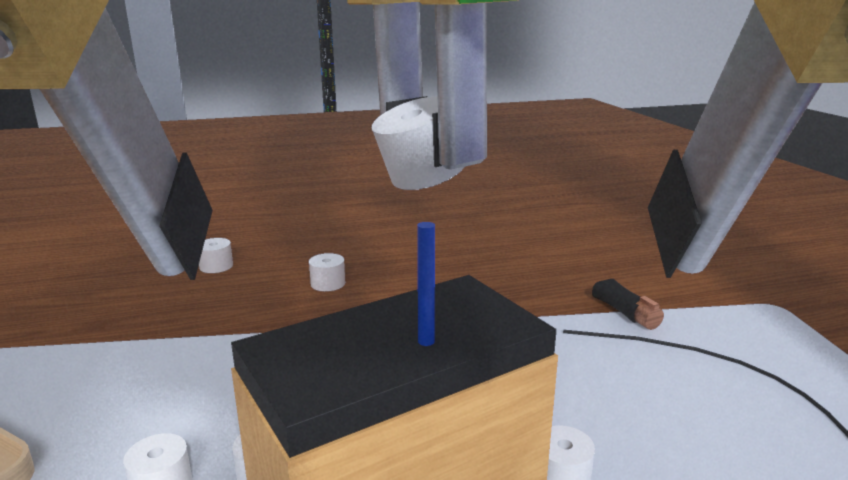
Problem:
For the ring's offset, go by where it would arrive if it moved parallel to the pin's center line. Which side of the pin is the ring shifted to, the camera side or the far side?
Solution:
The camera side, 6.6 mm.
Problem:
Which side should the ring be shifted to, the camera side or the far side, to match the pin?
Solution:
The far side, 6.6 mm.
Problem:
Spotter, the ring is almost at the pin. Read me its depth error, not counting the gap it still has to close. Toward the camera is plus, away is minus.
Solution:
+6.6 mm
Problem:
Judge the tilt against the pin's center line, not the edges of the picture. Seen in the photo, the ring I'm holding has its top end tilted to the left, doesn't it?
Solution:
Yes
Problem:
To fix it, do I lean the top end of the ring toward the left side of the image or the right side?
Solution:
Right side
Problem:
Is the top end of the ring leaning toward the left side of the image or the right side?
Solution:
Left side
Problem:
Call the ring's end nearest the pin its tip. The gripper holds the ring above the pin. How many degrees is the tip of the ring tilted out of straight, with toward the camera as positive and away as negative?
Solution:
-9°
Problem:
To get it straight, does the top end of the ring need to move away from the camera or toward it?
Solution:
Away
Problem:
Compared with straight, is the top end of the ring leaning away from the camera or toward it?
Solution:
Toward
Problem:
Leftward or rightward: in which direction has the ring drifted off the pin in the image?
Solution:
Rightward
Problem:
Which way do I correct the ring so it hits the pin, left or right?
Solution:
left
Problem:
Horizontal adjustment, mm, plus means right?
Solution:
-1.3 mm
